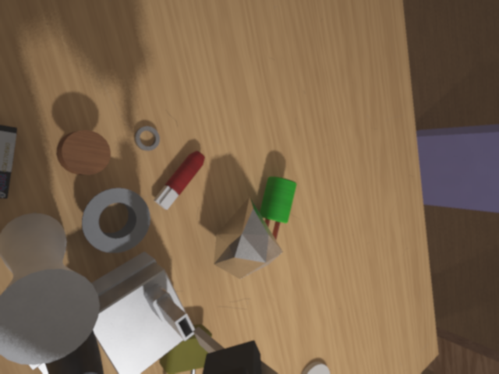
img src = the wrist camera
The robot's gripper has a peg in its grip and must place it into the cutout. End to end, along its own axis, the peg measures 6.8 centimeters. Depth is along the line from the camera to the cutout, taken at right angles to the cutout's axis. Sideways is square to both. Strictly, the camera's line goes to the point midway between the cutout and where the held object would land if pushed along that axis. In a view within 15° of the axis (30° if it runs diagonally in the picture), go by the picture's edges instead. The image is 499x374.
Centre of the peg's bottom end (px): (199, 335)
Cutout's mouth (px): (185, 327)
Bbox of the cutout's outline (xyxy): [177, 317, 193, 337]
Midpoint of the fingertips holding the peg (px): (242, 373)
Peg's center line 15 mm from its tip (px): (213, 348)
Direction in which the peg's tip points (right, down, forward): [-0.58, -0.04, 0.81]
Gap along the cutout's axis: 13.3 mm
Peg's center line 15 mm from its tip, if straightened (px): (212, 348)

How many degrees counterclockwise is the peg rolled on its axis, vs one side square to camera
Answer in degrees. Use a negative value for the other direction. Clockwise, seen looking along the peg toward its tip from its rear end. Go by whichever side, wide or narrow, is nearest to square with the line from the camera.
-17

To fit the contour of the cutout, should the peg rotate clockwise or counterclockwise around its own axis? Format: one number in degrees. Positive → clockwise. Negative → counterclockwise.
0

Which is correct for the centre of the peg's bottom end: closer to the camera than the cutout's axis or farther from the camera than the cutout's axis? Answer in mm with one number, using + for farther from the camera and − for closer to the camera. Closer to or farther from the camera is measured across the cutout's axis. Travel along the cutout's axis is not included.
+0.7

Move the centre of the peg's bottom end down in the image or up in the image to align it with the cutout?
Down
